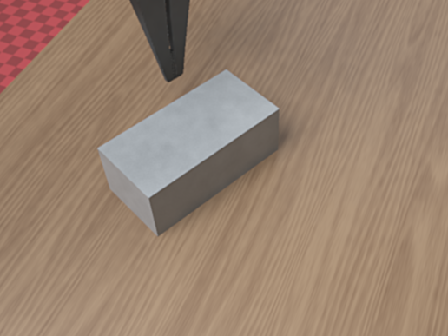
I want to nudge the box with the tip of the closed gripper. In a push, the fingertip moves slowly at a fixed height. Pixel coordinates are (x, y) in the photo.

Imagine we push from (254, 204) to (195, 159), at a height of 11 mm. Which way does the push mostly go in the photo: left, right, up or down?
left

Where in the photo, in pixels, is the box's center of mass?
(193, 149)

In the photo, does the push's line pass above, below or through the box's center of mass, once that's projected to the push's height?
Through it

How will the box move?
It slides along with almost no turn.
